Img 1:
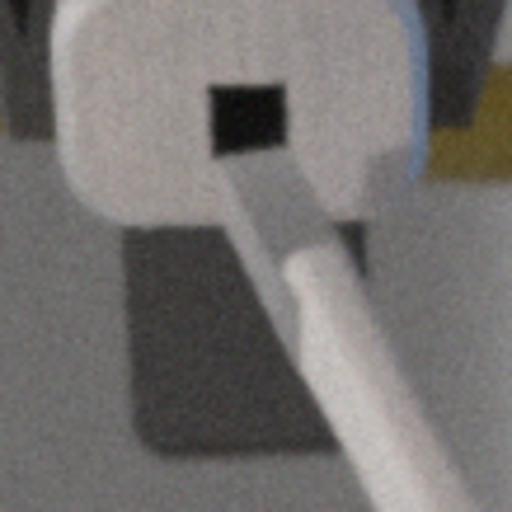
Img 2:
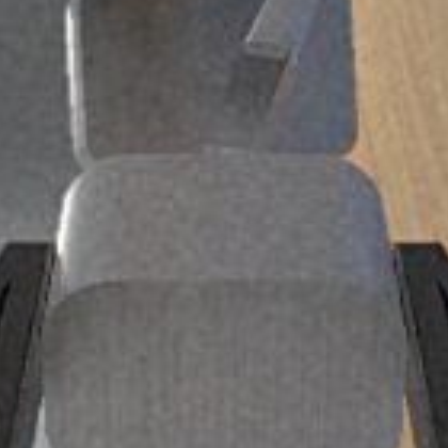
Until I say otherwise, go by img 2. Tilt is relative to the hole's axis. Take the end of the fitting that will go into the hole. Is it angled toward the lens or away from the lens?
Away from the lens

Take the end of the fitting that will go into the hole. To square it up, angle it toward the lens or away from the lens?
Toward the lens

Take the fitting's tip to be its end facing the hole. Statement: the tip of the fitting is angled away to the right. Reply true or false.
false
